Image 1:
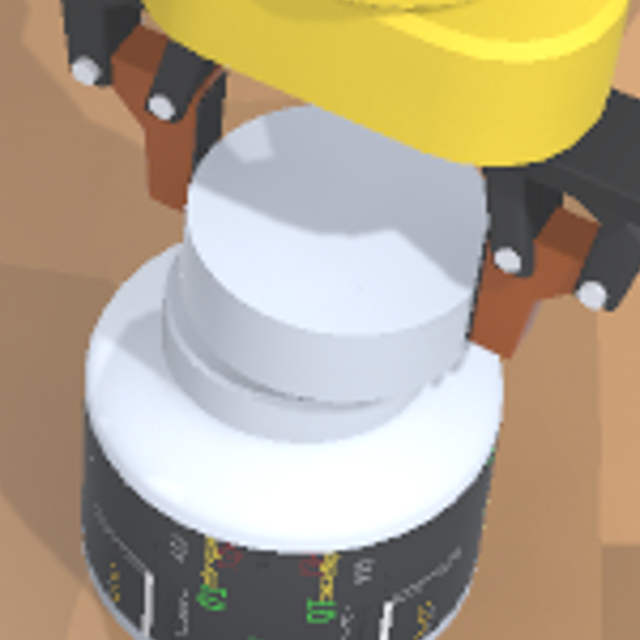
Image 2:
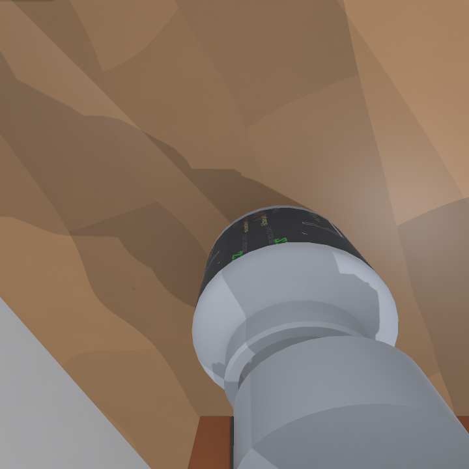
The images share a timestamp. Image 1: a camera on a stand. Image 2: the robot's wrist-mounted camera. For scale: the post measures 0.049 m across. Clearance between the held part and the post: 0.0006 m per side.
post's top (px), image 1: (302, 297)
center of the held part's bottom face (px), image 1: (333, 284)
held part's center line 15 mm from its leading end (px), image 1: (341, 226)
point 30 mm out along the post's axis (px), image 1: (314, 179)
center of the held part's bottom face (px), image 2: (328, 409)
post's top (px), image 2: (304, 388)
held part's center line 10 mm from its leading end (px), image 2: (341, 448)
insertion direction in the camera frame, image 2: [0.03, -0.39, 0.92]
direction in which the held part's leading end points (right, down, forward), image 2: [0.00, -0.39, 0.92]
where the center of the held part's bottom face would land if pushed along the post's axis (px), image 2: (322, 388)
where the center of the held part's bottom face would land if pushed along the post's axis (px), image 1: (330, 309)

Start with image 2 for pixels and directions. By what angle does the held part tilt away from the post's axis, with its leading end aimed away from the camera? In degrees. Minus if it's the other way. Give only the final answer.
-0.5

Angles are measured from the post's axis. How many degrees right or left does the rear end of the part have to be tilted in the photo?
1.5° left.

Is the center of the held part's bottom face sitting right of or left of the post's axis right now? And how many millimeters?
right, 5.3 mm

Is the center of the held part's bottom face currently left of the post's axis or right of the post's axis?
right
